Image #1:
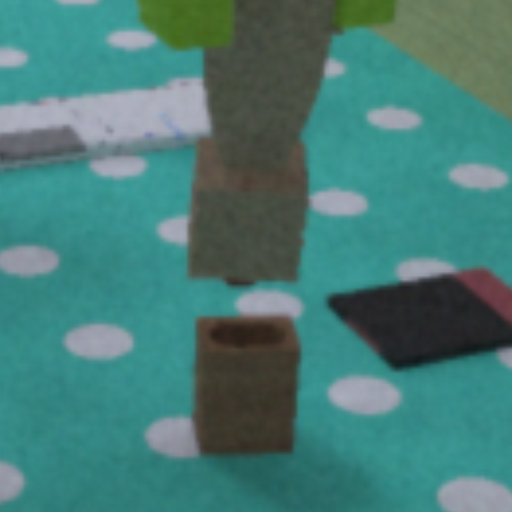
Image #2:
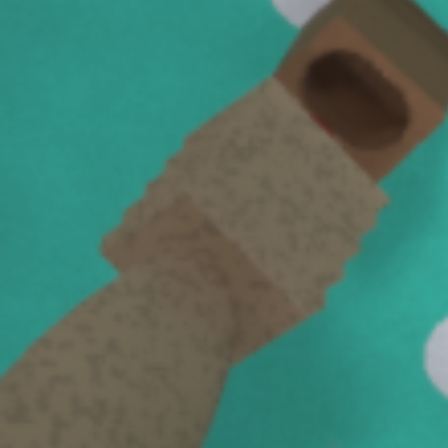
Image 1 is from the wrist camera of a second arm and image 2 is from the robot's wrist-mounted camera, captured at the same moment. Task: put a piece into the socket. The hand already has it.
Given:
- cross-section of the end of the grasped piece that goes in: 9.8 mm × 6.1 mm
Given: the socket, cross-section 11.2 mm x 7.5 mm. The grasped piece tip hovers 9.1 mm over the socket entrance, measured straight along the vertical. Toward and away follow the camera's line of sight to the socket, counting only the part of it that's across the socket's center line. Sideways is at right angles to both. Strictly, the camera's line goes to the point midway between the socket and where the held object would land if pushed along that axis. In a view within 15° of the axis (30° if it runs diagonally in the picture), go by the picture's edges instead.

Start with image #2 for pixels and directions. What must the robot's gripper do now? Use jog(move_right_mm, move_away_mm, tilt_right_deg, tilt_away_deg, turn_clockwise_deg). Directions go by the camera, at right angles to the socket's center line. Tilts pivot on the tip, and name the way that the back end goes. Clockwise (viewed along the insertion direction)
jog(2.1, -0.2, 6, -17, -5)
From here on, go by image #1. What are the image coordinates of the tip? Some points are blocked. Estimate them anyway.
(239, 281)
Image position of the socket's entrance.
(248, 332)
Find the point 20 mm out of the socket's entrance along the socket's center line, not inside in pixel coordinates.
(255, 211)
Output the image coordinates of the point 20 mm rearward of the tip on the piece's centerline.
(250, 179)
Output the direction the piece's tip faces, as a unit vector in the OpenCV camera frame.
[-0.04, 0.67, 0.75]
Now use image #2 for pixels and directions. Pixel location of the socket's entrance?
(355, 103)
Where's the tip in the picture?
(316, 131)
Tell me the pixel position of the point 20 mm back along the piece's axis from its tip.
(218, 264)
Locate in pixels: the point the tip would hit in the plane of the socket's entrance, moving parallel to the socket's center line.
(334, 96)
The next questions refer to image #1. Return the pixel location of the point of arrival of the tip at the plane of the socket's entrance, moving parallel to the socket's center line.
(236, 336)
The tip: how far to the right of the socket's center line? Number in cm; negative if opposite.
-0.17
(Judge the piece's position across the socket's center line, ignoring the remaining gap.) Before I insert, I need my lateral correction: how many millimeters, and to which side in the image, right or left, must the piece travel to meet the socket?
1.7 mm, right
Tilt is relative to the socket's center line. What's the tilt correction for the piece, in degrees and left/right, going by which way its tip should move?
3° right
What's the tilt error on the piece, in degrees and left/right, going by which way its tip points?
3° left
